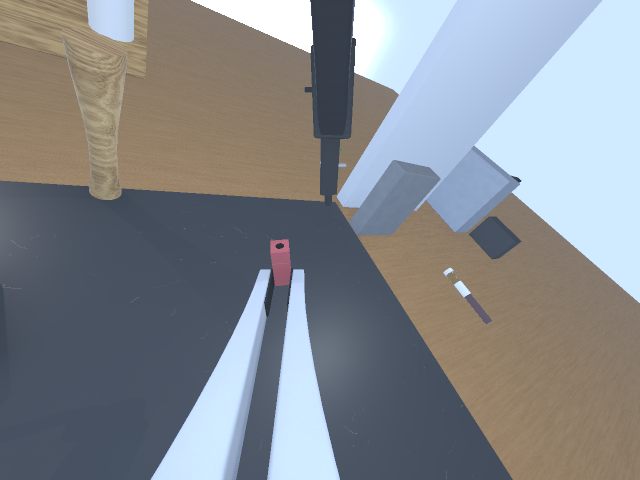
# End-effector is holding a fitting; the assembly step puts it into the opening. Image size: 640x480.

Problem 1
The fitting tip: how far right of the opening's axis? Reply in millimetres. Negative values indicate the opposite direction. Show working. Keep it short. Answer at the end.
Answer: Leading end at [327, 204], opening at [279, 246]
Gap along the axis ≈ 11.7 mm
Pushed straight in, it lands at [327, 222]
Its miss has a component of 48.0 px right
Scale that way ≈ 2.02 px/mm
Offset = 48.0 / 2.02 = 23.8 mm
Answer: 23.8
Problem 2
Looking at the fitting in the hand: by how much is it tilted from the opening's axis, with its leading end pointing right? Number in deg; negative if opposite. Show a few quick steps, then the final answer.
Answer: Leading end at [327, 204]
30 mm back along its center line: [330, 144]
If it were straight, that would be at [330, 144]
The difference has a component of 0.0 px right
At about 2.35 px/mm, that's 0.0 / 2.35 = 0.0 mm
Its rear end leans asin(0.0 / 30) = 0° that way
Answer: 0
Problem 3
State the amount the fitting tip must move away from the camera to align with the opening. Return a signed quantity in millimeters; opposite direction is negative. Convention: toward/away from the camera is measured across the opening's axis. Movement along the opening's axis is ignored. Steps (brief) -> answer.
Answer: Leading end at [327, 204], opening at [279, 246]
Gap along the axis ≈ 11.7 mm
Pushed straight in, it lands at [327, 222]
Its miss has a component of 21.8 px away from the camera
Scale that way ≈ 1.29 px/mm
Offset = 21.8 / 1.29 = 16.9 mm
Answer: -16.9
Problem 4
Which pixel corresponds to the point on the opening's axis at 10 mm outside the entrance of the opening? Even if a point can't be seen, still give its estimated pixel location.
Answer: [277, 229]
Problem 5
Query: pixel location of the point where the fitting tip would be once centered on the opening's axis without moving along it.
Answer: [277, 226]
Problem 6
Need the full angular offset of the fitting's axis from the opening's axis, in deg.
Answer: 0 degrees
